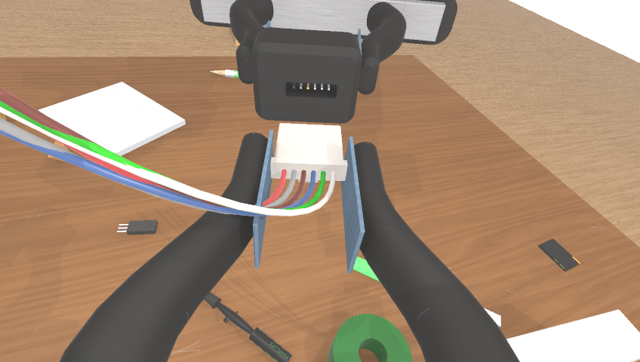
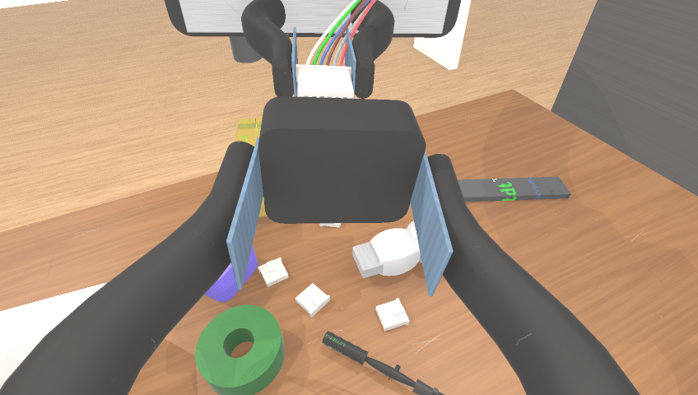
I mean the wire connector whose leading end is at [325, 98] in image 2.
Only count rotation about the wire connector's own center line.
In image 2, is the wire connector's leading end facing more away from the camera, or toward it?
Toward
